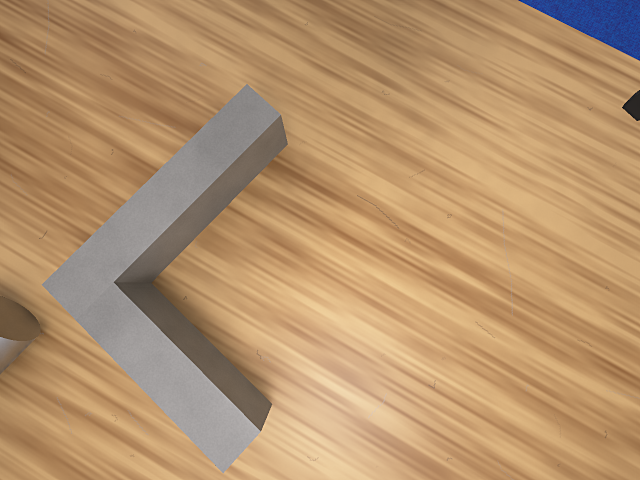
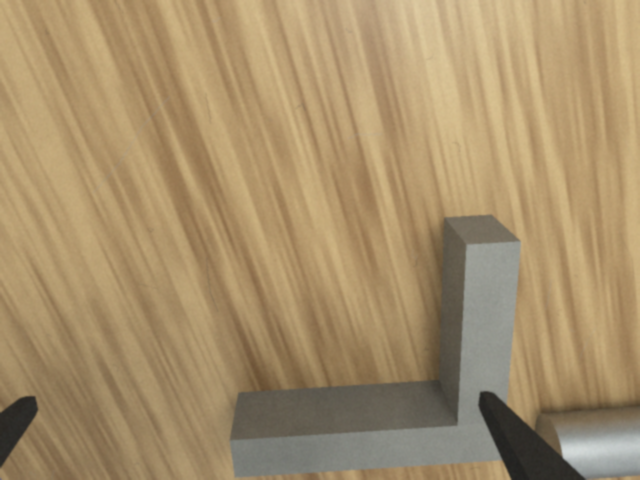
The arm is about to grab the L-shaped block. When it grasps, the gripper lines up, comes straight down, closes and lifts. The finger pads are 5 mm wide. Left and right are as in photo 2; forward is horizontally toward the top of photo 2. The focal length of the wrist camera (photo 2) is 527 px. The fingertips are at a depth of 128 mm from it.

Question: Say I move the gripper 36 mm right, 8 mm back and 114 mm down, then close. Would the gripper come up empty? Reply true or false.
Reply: true

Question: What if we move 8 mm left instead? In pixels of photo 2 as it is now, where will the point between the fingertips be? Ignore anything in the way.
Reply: (228, 401)

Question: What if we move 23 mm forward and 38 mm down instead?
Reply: (267, 255)

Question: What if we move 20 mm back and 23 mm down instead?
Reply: (269, 407)

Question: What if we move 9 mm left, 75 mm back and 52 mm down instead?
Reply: (256, 477)

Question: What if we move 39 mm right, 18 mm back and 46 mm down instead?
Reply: (389, 355)

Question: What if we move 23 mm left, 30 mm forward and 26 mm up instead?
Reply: (112, 355)

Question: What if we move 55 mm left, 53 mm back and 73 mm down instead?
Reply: (141, 396)
